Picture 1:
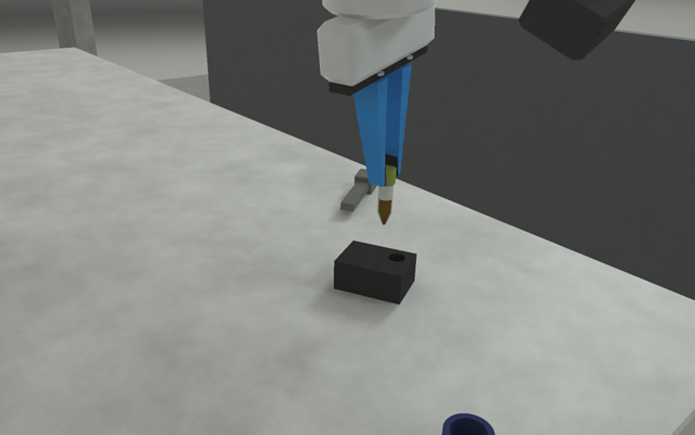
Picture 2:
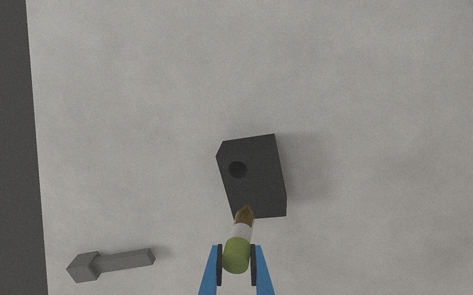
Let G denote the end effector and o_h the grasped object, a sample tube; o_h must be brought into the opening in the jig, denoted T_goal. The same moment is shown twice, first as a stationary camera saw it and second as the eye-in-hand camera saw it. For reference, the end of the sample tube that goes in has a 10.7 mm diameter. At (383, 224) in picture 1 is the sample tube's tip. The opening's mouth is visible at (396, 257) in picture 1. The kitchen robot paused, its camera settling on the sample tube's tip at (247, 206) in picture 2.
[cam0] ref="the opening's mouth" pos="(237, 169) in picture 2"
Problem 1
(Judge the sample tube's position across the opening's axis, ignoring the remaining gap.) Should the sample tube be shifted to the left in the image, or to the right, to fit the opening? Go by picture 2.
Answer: It should be shifted to the left.
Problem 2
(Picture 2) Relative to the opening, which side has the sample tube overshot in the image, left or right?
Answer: Right
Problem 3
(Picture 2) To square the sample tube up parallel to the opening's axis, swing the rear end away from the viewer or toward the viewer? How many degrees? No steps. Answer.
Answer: 0°
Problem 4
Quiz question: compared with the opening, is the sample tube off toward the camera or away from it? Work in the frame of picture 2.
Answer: Away from it
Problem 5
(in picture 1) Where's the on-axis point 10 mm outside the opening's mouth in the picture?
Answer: (397, 245)
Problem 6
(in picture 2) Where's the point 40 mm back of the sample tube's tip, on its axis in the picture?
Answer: (235, 258)
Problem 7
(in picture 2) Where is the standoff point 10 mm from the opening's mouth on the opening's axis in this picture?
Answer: (235, 177)
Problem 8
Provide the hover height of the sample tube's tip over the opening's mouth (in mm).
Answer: 29.5 mm
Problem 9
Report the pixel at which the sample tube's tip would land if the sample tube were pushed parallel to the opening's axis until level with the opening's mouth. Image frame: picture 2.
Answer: (253, 179)
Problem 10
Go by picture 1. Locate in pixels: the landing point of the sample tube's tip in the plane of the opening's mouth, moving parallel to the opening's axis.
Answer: (381, 260)
